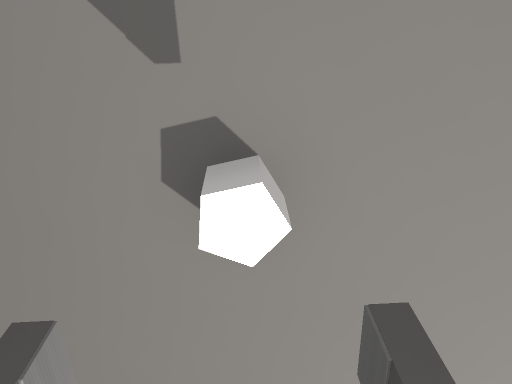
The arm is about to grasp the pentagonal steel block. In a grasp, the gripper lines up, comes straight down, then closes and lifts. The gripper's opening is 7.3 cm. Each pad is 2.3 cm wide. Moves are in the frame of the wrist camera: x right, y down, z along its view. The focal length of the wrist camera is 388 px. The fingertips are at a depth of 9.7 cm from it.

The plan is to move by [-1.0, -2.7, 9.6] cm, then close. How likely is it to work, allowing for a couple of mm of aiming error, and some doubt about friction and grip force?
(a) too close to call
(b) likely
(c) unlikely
a

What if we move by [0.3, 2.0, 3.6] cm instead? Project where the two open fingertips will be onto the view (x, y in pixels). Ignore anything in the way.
[128, 371] and [340, 359]

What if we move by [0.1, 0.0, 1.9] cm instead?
[104, 328] and [348, 316]

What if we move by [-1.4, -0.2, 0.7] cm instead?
[28, 337] and [299, 323]
